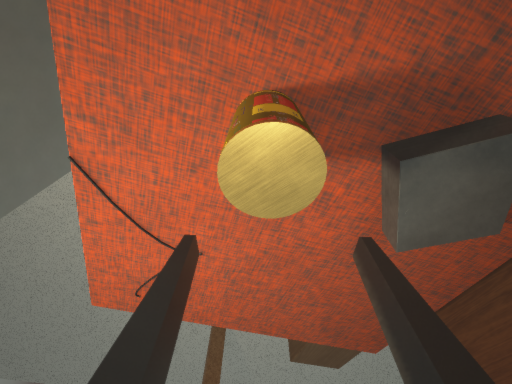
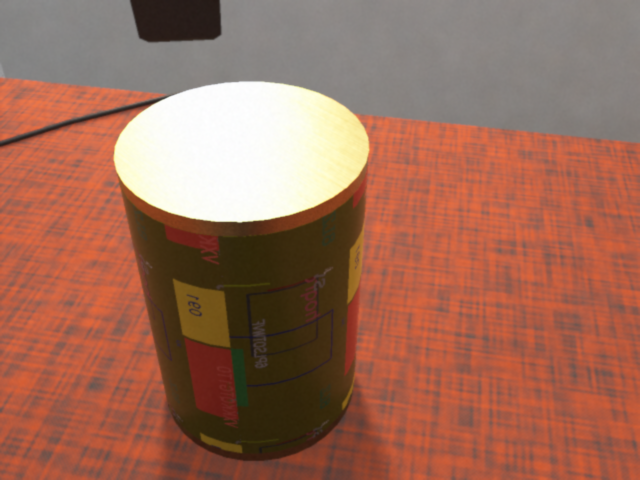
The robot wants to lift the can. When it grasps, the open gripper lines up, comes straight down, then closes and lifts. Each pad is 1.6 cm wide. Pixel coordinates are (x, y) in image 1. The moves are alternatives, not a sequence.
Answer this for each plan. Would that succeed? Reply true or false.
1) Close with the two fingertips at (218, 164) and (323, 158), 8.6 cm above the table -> true
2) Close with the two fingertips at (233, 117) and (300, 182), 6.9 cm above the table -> true
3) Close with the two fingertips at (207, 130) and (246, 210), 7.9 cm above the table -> false
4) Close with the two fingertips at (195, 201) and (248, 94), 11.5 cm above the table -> false
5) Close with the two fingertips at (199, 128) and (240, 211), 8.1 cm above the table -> false
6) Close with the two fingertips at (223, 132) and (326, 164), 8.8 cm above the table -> true
